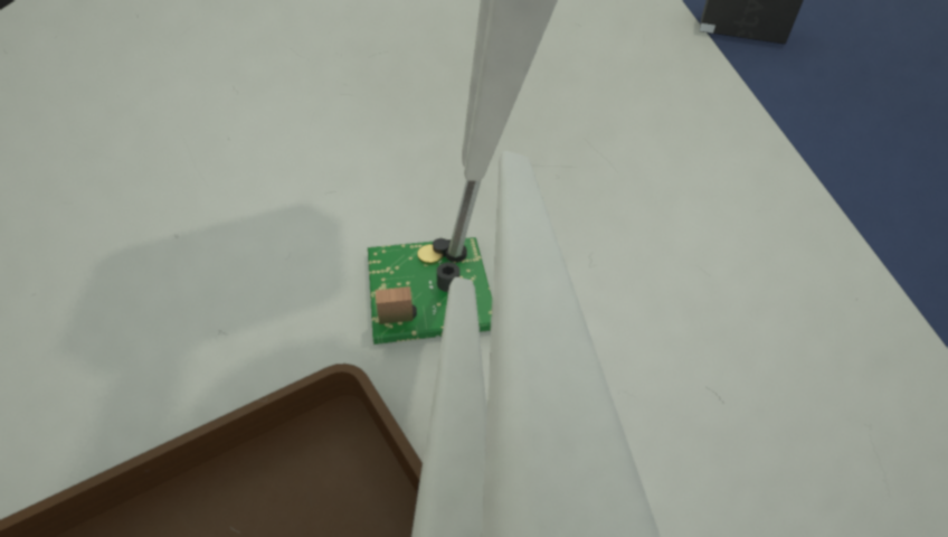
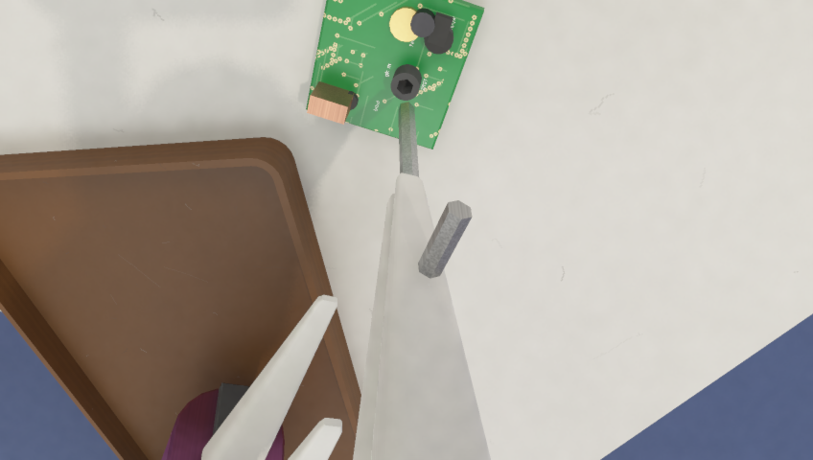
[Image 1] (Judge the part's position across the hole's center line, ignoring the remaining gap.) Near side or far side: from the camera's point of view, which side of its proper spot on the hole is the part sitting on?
Near side
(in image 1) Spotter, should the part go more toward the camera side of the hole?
No
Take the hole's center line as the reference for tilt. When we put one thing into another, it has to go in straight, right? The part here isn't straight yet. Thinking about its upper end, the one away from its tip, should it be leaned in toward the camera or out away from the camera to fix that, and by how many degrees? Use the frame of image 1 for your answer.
Out away from the camera, 3 degrees.
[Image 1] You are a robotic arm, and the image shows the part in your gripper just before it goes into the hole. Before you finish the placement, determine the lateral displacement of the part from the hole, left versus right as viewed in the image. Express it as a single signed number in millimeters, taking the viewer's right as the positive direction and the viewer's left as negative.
+1.9 mm
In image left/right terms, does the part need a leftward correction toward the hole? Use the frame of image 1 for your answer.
Yes
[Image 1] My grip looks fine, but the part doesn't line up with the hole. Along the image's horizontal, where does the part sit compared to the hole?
To the right of it.
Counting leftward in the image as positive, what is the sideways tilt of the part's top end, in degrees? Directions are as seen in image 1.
-10°
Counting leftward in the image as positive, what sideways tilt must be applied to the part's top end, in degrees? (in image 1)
10°
